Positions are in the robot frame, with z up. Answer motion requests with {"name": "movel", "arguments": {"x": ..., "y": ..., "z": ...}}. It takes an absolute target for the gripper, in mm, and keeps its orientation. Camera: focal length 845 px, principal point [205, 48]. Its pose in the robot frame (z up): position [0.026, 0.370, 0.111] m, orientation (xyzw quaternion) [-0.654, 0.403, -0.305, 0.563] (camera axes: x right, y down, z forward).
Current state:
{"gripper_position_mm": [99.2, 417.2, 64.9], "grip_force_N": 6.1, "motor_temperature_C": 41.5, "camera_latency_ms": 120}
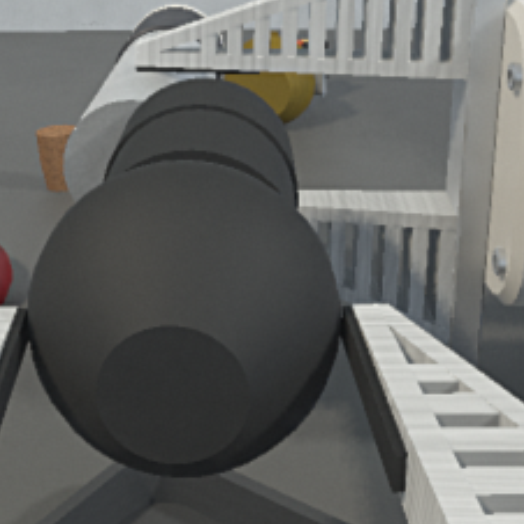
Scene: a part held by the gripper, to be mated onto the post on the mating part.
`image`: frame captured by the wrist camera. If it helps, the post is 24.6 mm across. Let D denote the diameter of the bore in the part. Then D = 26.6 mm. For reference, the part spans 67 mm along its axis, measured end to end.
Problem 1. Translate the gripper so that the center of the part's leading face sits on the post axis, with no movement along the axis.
{"name": "movel", "arguments": {"x": 93.5, "y": 428.6, "z": 64.4}}
